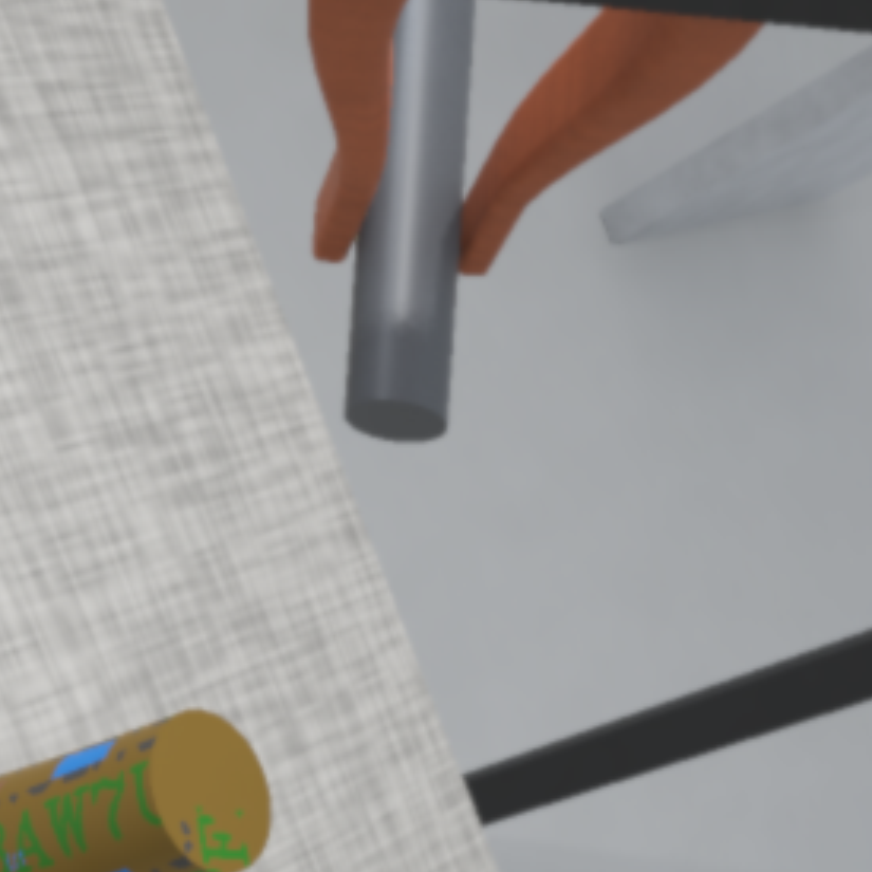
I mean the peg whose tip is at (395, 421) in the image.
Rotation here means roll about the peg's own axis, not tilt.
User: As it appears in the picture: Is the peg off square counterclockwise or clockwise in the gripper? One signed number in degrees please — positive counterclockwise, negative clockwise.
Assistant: -25.9

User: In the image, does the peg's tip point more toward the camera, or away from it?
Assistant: toward
